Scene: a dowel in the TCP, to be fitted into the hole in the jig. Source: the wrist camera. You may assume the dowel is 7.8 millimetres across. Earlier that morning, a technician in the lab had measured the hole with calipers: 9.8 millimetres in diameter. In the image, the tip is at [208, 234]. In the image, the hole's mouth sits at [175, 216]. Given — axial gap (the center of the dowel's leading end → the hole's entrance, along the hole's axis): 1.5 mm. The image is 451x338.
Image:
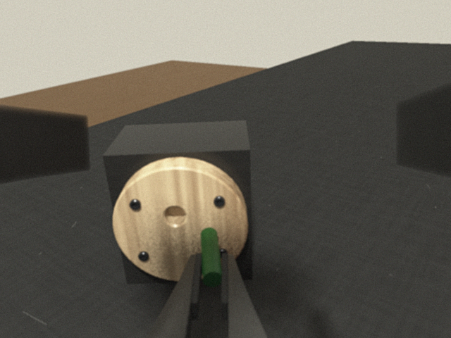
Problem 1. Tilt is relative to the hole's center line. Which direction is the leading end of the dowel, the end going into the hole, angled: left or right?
left
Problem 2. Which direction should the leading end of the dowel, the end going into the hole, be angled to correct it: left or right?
right
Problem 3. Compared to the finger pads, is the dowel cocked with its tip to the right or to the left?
Left
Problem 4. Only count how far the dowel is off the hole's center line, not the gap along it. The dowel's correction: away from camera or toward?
Toward the camera.
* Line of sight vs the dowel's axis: 36°
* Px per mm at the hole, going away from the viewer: 1.9
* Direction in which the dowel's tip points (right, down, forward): [-0.09, -0.43, 0.90]
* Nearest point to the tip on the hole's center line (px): [174, 218]
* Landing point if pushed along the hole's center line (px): [209, 232]
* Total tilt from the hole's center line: 5°
